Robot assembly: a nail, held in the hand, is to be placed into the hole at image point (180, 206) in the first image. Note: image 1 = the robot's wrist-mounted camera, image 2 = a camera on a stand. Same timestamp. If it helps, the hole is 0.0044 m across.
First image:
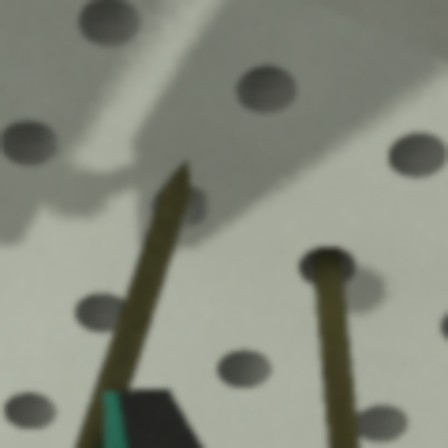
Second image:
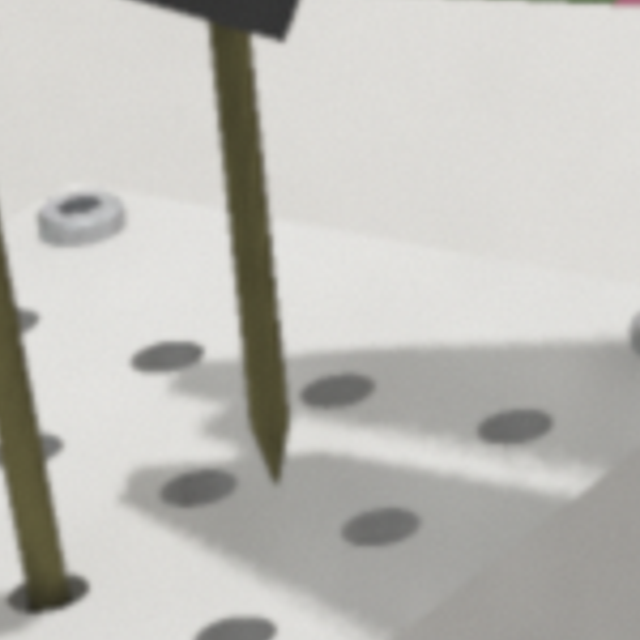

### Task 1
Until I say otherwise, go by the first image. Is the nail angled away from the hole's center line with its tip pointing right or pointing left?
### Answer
Right

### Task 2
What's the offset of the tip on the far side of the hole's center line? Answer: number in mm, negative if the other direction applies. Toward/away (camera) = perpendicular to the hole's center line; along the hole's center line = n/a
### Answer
-4.4

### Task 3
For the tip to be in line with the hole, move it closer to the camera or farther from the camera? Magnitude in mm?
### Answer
4.4 mm farther

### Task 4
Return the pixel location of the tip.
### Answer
[186, 162]

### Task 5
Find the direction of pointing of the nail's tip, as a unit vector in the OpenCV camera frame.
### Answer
[0.26, -0.56, 0.79]

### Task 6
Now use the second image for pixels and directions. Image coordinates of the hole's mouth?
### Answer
[198, 488]

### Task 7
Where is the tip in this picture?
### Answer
[276, 483]

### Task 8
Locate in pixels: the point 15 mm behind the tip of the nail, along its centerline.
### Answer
[249, 222]

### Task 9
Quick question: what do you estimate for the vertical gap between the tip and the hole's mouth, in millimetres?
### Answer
0.2

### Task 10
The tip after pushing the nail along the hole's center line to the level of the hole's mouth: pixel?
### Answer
[276, 486]

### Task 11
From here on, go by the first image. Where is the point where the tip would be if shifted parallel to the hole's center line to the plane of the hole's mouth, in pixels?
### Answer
[186, 160]

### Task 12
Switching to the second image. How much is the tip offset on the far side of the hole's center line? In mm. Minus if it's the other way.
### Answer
-1.5

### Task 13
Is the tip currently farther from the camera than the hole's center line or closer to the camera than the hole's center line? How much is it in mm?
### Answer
1.5 mm closer
